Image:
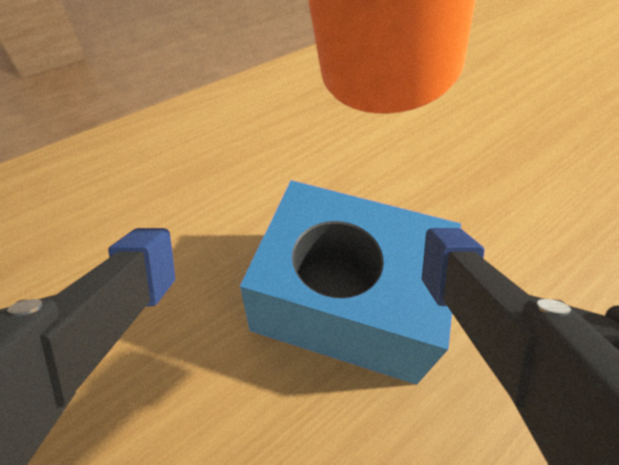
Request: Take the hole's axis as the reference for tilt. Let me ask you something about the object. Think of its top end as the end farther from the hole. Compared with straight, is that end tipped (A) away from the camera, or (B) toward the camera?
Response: B
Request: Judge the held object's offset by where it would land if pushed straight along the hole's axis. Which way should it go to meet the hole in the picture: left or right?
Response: Left
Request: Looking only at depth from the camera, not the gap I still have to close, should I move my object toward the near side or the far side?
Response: Toward the near side.
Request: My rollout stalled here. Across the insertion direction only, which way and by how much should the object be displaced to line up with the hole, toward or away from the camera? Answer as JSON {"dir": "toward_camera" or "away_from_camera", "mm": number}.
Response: {"dir": "toward_camera", "mm": 5.8}
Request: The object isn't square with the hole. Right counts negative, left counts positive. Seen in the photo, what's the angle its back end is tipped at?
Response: 11°
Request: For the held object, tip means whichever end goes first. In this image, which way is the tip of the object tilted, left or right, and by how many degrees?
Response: Right, 11 degrees
